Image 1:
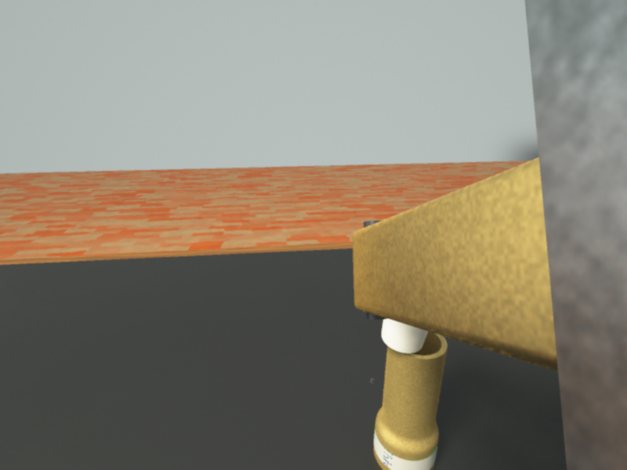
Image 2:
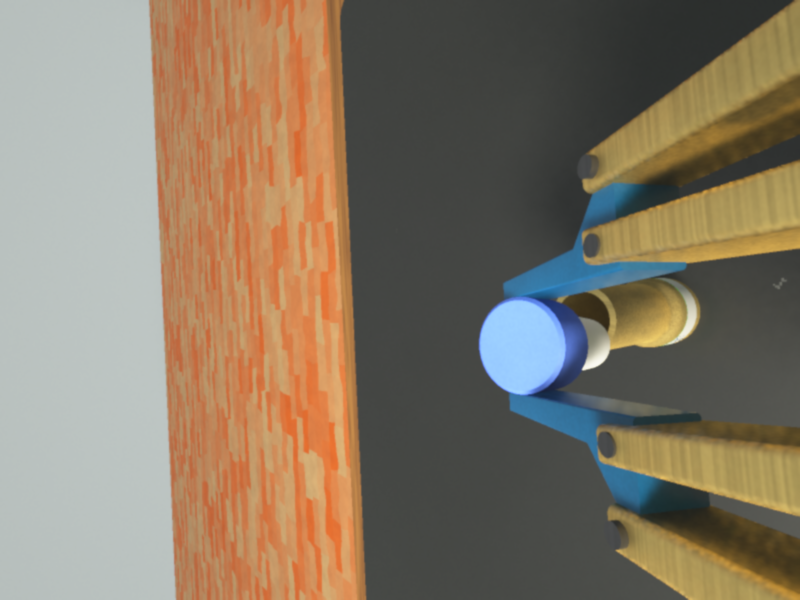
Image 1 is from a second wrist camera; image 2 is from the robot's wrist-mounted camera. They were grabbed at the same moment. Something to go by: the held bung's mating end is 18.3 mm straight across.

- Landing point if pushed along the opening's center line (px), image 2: (590, 342)
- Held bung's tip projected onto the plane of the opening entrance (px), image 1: (401, 344)
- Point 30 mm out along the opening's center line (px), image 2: (527, 325)
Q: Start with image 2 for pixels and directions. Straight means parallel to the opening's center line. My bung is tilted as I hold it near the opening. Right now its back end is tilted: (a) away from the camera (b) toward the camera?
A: b
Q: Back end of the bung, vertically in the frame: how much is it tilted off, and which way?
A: 4°, up
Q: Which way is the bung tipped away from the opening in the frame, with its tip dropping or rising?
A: dropping
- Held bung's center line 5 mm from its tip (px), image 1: (404, 328)
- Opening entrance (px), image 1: (417, 339)
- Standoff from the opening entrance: 3.2 mm
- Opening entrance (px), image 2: (582, 319)
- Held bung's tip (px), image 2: (584, 343)
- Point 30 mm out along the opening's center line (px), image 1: (425, 272)
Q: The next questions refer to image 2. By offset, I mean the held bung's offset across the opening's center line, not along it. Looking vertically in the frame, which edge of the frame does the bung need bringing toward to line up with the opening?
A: The top edge
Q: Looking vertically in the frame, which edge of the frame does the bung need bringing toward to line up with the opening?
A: The top edge
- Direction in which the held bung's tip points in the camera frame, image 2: [0.72, 0.05, 0.69]
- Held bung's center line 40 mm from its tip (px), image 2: (517, 345)
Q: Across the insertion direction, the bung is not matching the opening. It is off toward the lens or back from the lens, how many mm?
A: Toward the lens, 1.2 mm.
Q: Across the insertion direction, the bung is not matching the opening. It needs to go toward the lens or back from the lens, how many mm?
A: Back from the lens, 1.2 mm.
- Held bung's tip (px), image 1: (401, 338)
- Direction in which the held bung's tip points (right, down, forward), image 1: [-0.09, 0.90, 0.43]
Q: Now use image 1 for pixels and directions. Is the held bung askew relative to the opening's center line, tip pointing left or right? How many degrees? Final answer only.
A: Left, 7°
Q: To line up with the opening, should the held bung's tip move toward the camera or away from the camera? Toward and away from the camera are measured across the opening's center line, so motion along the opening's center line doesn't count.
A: Away
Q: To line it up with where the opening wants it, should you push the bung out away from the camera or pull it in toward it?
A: Push out
